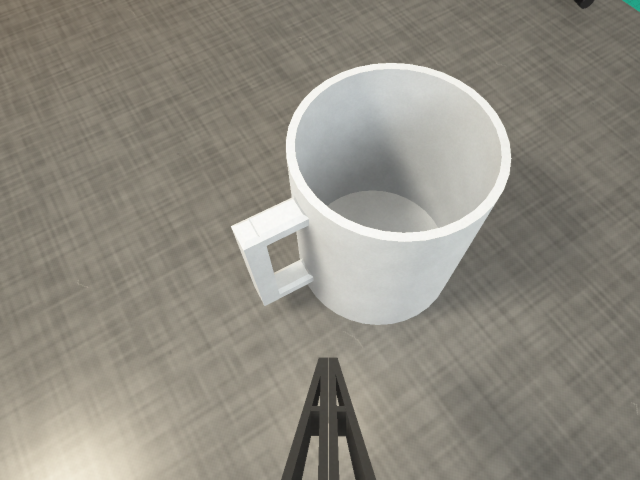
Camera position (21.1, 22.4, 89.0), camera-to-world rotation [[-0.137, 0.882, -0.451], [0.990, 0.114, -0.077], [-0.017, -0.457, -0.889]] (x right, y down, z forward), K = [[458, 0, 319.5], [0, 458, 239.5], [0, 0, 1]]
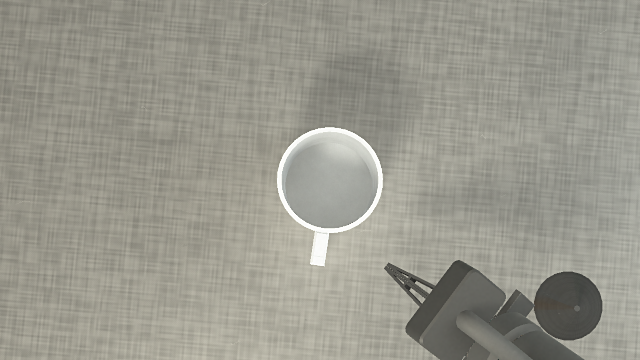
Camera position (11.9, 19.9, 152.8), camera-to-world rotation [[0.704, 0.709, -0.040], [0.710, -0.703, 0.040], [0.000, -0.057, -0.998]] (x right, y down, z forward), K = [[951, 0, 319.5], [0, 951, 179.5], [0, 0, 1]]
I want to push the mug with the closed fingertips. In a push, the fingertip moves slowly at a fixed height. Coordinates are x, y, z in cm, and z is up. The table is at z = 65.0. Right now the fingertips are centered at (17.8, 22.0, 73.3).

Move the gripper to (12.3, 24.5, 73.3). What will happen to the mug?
It slides, and turns counterclockwise by about 10° (seen from above).

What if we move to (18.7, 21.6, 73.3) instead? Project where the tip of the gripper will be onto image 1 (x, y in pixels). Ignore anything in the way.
(313, 390)

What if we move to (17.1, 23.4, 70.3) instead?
(365, 367)
